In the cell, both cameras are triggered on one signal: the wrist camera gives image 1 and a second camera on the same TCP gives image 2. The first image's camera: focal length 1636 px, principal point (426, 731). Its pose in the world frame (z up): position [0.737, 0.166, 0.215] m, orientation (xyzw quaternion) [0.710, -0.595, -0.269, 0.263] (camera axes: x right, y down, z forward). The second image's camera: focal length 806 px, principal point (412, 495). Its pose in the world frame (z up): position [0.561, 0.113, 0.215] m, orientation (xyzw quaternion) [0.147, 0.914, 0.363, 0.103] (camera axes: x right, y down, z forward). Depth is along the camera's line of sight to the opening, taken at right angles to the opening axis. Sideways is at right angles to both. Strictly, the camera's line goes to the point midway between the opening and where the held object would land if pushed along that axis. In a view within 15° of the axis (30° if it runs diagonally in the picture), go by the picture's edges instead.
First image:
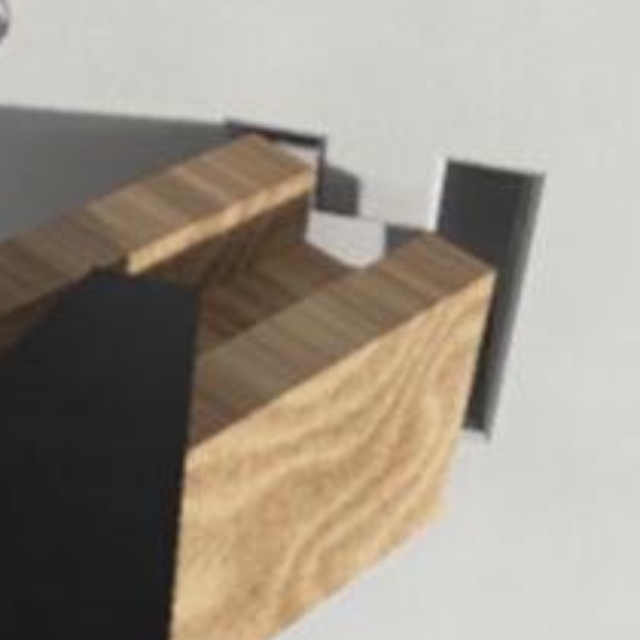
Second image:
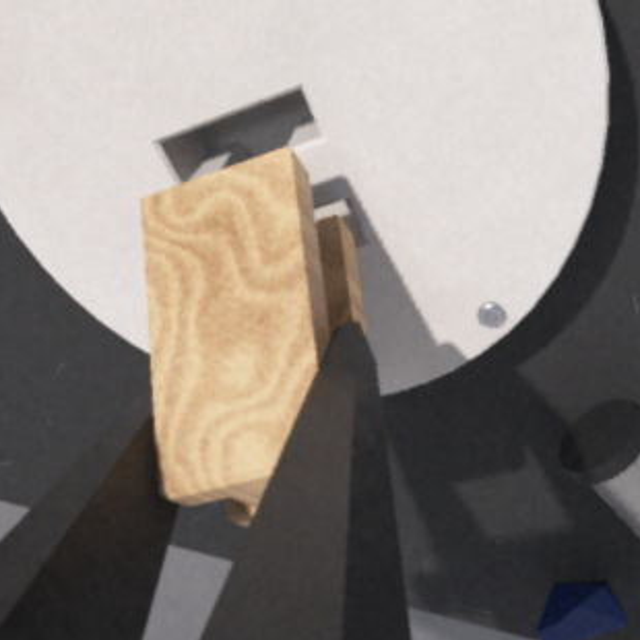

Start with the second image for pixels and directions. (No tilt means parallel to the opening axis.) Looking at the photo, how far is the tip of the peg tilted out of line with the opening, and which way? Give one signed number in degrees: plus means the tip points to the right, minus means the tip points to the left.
-27°

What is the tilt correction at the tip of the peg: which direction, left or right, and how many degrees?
Right, 27°

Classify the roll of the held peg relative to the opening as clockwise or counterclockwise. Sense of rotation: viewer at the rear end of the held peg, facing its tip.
Clockwise

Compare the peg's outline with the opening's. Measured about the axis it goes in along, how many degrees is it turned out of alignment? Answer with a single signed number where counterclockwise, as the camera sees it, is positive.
-2 degrees

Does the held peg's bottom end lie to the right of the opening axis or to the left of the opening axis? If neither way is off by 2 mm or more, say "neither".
neither

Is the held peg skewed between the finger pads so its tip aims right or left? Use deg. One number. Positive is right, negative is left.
-2

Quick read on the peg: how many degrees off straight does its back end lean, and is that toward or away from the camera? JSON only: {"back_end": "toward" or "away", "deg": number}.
{"back_end": "away", "deg": 21}

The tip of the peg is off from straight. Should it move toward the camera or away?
away
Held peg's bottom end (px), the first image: (356, 328)
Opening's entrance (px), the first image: (363, 291)
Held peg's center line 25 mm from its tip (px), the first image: (212, 411)
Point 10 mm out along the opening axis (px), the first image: (355, 334)
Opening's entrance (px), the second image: (264, 194)
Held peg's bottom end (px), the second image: (252, 213)
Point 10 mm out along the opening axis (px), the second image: (255, 213)
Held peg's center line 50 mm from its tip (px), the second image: (275, 421)
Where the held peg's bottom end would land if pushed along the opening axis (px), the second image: (262, 194)
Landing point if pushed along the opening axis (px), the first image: (364, 287)
